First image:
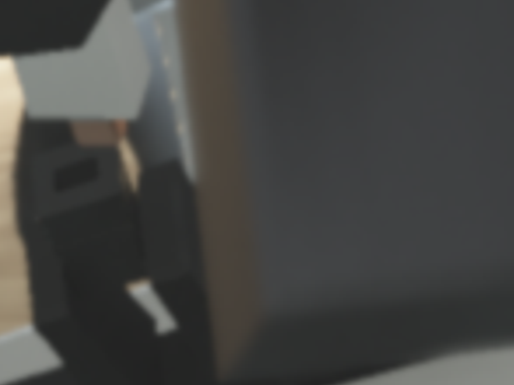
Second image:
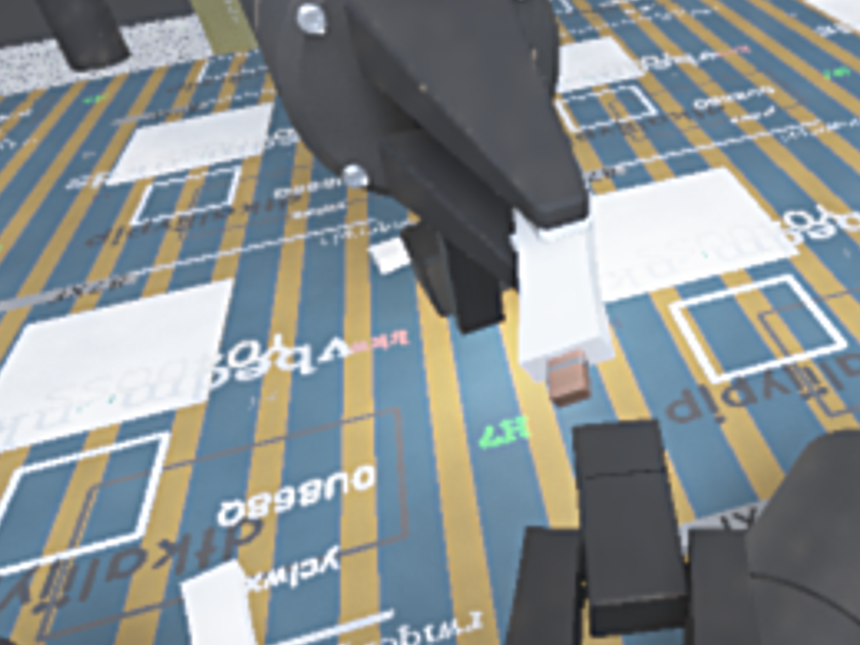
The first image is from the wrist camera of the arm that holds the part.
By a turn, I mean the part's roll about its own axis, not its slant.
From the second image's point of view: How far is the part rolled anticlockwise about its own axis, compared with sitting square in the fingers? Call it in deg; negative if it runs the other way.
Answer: 22
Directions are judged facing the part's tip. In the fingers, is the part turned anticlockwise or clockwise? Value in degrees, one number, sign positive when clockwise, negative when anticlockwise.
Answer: -22
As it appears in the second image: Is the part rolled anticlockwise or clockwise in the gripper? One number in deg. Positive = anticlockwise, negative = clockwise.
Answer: 22
